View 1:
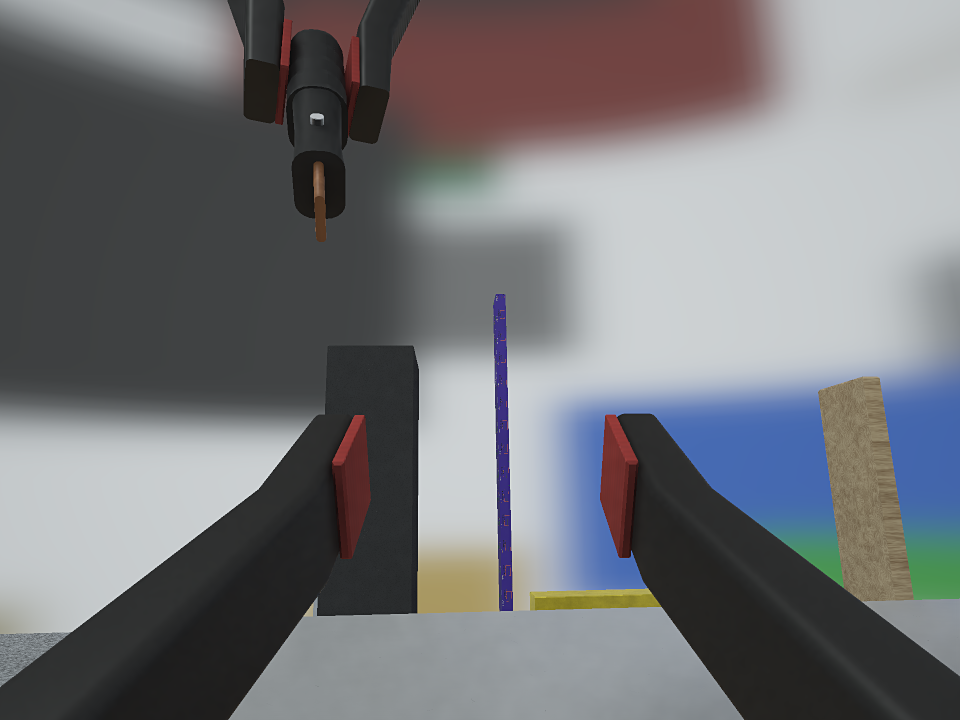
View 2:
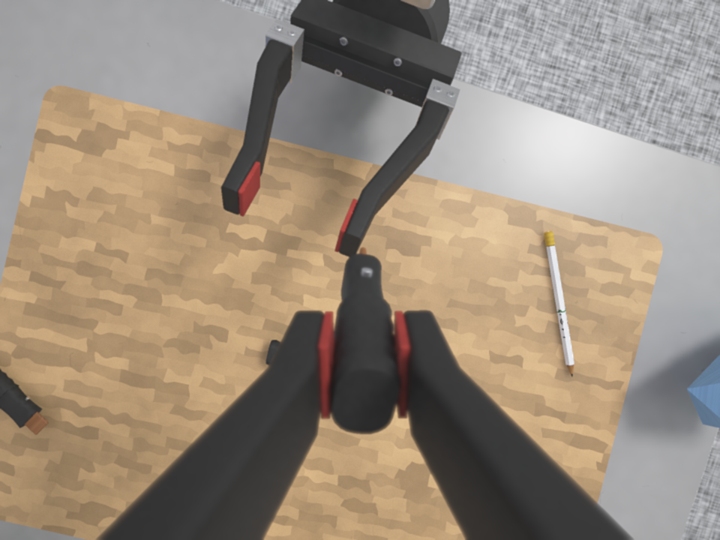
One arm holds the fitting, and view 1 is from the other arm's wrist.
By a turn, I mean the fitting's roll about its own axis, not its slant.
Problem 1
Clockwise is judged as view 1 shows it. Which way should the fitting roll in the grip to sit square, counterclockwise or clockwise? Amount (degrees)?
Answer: 9° clockwise
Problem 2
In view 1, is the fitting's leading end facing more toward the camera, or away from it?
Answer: Toward
